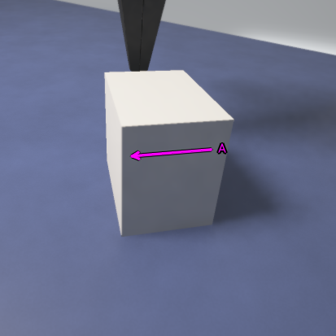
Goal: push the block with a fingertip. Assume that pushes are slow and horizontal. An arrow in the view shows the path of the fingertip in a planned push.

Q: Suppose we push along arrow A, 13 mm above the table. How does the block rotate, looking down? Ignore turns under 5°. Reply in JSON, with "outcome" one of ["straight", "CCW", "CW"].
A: {"outcome": "CCW"}

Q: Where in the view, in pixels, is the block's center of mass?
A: [155, 144]

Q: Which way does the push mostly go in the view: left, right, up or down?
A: left
